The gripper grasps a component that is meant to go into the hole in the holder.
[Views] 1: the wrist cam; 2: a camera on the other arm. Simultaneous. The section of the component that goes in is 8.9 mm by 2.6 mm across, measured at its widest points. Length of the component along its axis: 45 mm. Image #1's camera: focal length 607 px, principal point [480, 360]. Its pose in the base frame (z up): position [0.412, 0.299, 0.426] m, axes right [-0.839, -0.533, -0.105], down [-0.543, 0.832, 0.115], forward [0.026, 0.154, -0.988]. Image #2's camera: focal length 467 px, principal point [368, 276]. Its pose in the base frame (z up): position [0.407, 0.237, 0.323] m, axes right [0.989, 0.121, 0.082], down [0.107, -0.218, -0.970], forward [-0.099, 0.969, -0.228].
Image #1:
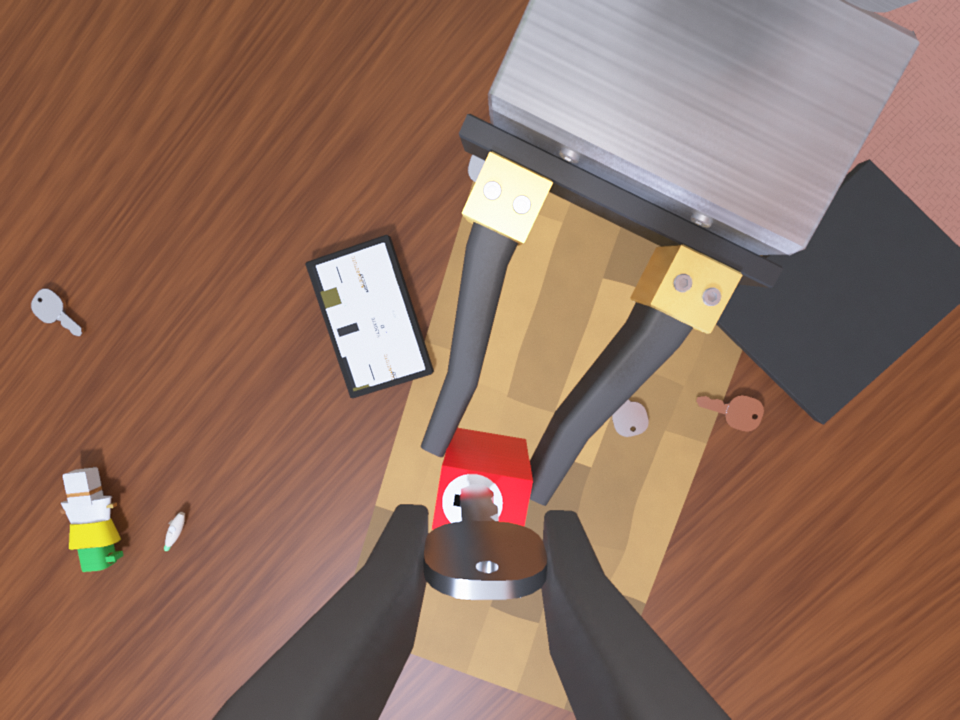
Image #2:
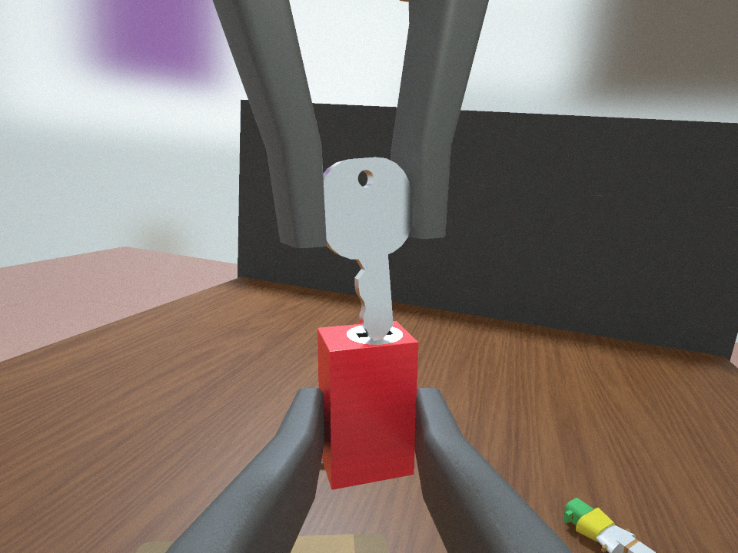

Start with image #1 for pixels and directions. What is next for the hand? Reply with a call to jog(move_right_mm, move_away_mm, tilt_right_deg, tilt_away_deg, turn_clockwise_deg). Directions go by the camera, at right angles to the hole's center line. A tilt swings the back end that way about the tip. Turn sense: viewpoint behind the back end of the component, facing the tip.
jog(-1.0, 3.9, -5, -2, 7)
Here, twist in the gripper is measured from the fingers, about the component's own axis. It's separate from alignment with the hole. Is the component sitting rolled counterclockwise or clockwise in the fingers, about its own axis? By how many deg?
clockwise, 0.1 degrees
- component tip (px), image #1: [477, 488]
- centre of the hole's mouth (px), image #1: [472, 502]
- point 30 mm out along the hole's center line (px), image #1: [465, 558]
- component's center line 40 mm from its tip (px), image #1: [486, 575]
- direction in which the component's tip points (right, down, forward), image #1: [-0.04, -0.19, 0.98]
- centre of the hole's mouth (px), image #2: [374, 334]
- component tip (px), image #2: [376, 338]
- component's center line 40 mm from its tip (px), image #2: [362, 179]
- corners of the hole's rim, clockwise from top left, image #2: [355, 333], [390, 330], [394, 334], [358, 338]
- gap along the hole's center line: 0.000 m
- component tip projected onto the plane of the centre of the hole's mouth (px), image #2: [376, 339]
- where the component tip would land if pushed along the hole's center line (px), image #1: [478, 488]
